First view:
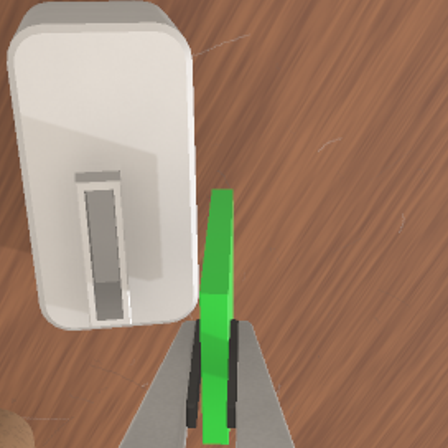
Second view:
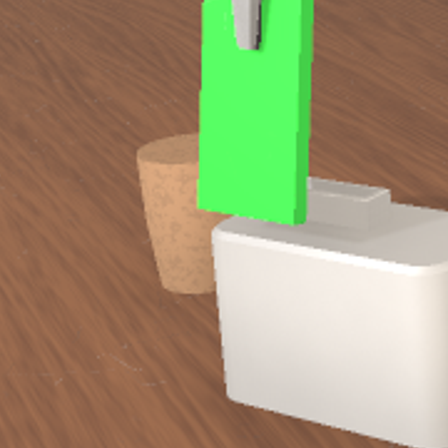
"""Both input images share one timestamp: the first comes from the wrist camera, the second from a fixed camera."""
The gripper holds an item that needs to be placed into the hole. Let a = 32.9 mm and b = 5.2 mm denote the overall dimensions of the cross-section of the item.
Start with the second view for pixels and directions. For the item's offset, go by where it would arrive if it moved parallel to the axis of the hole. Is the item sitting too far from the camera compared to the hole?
No
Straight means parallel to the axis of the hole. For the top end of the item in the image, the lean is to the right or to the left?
right
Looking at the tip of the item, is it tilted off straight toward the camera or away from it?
Toward
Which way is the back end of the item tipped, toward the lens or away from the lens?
Away from the lens
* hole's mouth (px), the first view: (104, 257)
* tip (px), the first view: (223, 252)
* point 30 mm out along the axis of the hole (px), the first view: (108, 311)
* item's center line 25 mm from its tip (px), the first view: (220, 294)
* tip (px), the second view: (251, 215)
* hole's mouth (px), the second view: (321, 185)
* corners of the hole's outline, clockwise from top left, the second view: (264, 181), (280, 174), (379, 189), (364, 197)
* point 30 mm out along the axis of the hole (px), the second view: (312, 80)
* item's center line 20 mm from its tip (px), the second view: (253, 139)
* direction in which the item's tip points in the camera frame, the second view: [-0.03, 1.00, 0.07]
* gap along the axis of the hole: 1 mm
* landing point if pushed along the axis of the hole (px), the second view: (251, 218)
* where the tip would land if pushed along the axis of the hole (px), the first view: (222, 251)
